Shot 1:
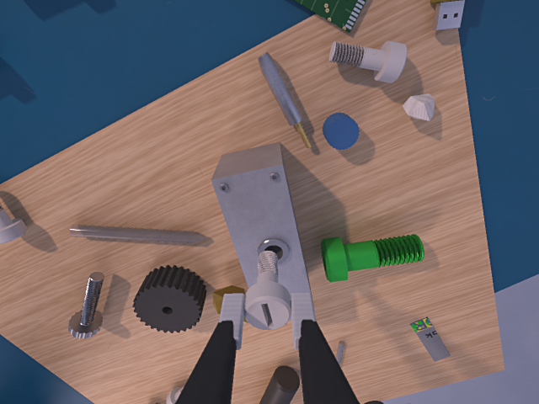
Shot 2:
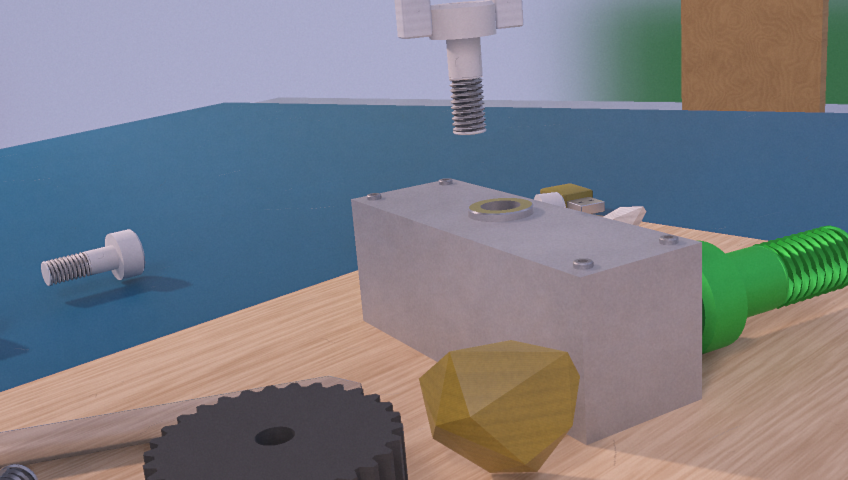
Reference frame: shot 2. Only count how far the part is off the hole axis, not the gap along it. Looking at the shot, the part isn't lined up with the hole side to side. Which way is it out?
Left

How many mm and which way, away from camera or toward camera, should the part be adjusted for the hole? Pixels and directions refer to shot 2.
10.1 mm toward the camera.

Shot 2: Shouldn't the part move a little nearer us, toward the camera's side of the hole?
Yes
